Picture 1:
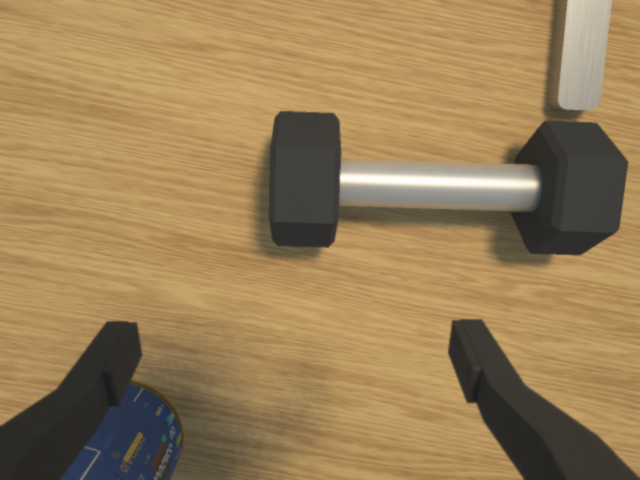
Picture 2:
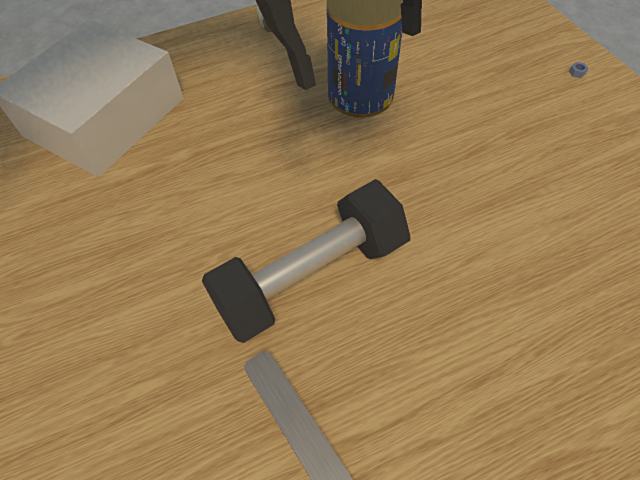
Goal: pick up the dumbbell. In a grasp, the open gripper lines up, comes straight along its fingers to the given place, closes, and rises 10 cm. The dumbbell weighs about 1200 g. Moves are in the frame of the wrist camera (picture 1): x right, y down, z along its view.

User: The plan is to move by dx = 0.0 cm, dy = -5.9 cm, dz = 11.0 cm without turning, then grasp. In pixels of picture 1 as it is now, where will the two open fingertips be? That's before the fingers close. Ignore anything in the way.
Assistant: (220, 164) and (390, 164)

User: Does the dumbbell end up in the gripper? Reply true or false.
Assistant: false

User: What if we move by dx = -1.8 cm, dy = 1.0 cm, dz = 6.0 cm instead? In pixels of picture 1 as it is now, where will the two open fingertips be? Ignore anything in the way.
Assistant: (145, 335) and (359, 333)

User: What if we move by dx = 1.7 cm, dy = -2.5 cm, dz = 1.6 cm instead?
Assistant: (222, 238) and (497, 237)
